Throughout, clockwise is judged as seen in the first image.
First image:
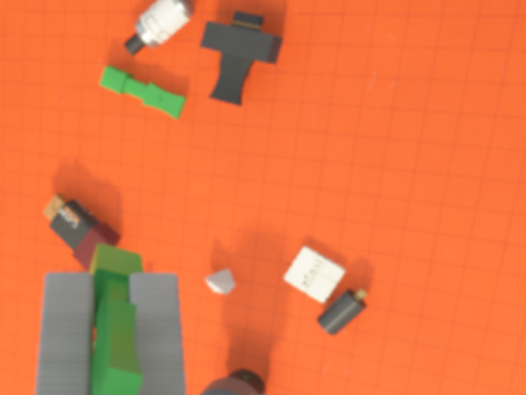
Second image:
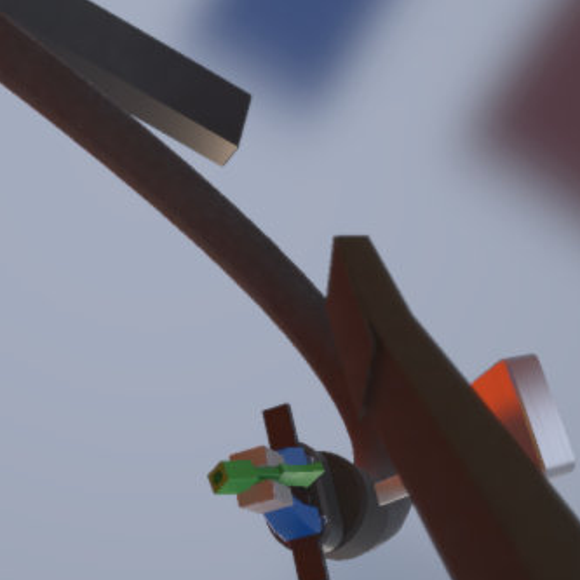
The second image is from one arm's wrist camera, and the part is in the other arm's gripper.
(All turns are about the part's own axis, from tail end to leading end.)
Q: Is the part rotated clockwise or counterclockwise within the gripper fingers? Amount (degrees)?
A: Clockwise, 15.1°
